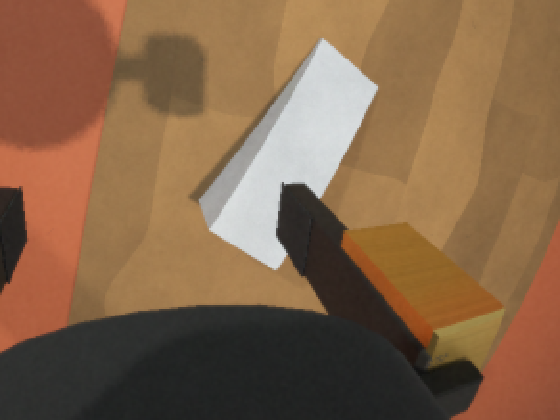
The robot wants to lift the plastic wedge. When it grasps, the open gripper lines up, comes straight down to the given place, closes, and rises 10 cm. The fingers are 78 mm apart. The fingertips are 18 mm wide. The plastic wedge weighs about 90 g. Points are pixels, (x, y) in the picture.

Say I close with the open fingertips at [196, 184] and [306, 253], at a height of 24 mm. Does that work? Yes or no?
Yes
